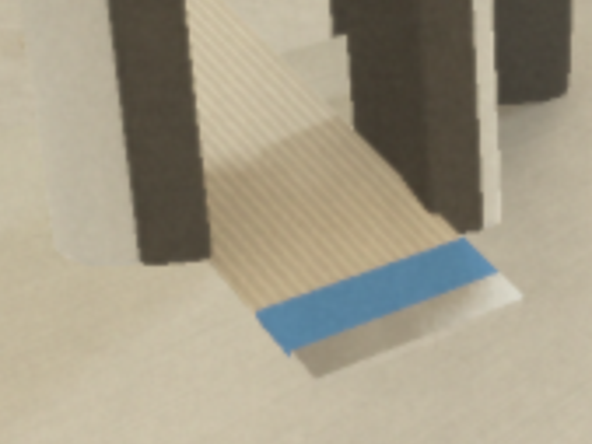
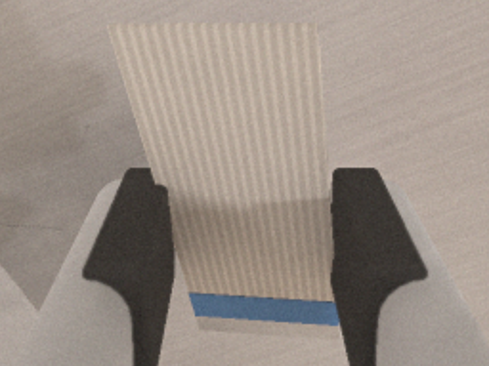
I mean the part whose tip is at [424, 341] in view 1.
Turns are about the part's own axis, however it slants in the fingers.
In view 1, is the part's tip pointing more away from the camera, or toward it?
toward

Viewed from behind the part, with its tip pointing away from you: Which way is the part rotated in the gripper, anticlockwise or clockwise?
clockwise

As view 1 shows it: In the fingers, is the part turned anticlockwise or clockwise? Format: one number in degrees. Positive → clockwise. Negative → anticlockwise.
-9

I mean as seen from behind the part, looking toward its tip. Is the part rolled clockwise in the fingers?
yes
